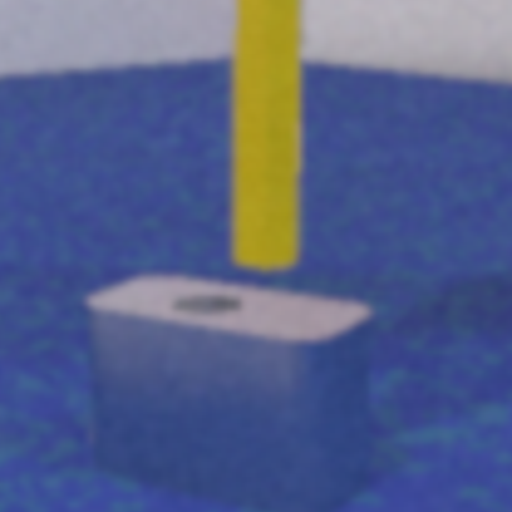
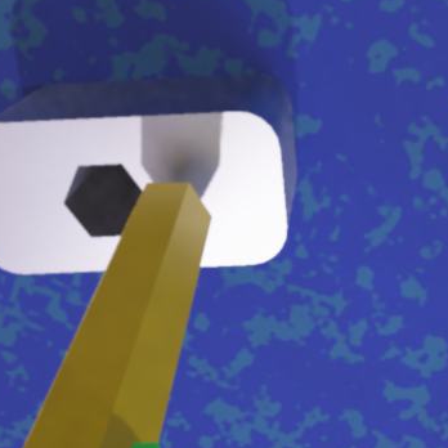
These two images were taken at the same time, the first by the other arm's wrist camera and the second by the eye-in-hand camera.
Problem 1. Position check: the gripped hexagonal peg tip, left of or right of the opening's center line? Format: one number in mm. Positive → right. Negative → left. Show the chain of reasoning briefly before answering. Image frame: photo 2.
Tip at [171, 215], opening at [106, 201]
Gap along the axis ≈ 10.2 mm
Pushed straight in, it lands at [181, 196]
Its miss has a component of 76.2 px right
Scale that way ≈ 5.68 px/mm
Offset = 76.2 / 5.68 = 13.4 mm
So: 13.4
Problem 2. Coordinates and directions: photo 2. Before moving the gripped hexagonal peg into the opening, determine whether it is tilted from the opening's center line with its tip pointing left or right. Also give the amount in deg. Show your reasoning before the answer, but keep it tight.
Tip at [171, 215]
50 mm back along its center line: [119, 362]
If it were straight, that would be at [97, 349]
The difference has a component of 20.5 px right
At about 8.47 px/mm, that's 20.5 / 8.47 = 2.4 mm
Its back end leans asin(2.4 / 50) = 3° that way, so its tip points left
So: left, 3°
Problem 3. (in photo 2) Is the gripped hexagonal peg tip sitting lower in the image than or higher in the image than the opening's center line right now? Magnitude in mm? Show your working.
Tip at [171, 215], opening at [106, 201]
Gap along the axis ≈ 10.2 mm
Pushed straight in, it lands at [181, 196]
Its miss has a component of 4.5 px up in the image
Scale that way ≈ 5.51 px/mm
Offset = 4.5 / 5.51 = 0.8 mm
So: higher, 0.8 mm
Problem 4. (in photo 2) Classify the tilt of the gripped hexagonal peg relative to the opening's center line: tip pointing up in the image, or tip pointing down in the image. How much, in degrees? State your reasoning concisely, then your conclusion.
Tip at [171, 215]
50 mm back along its center line: [119, 362]
If it were straight, that would be at [97, 349]
The difference has a component of 13.7 px down in the image
At about 7.62 px/mm, that's 13.7 / 7.62 = 1.8 mm
Its back end leans asin(1.8 / 50) = 2° that way, so its tip points up in the image
So: up, 2°
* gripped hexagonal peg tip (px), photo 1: [265, 261]
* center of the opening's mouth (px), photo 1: [207, 304]
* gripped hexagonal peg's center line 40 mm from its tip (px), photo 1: [268, 53]
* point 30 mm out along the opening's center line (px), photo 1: [204, 155]
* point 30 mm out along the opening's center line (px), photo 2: [57, 262]
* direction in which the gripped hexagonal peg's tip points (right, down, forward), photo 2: [-0.05, -0.46, 0.89]
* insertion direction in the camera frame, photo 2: [0.00, -0.43, 0.90]
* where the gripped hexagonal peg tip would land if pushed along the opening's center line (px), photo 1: [266, 312]
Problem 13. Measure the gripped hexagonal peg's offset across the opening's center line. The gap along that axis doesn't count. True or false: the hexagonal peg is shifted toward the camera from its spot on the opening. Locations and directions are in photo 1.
True
